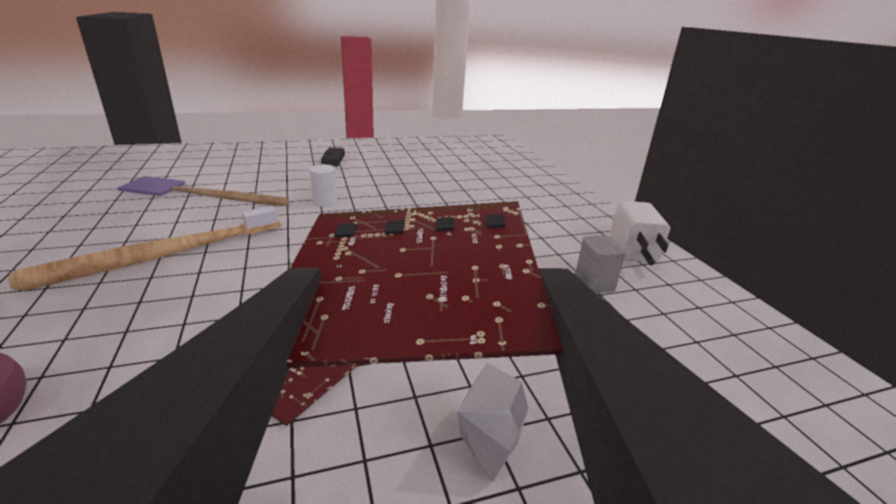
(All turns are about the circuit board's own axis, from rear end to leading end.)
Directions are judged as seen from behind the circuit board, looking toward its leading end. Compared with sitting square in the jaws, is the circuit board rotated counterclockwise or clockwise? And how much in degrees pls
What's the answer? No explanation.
Counterclockwise, 4°

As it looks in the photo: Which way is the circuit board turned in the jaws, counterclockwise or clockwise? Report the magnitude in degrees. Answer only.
Counterclockwise, 4°

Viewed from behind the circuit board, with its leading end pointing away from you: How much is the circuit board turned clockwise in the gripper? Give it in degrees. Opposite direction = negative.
-4

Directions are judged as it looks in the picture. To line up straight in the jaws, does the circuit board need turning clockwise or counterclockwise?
Clockwise
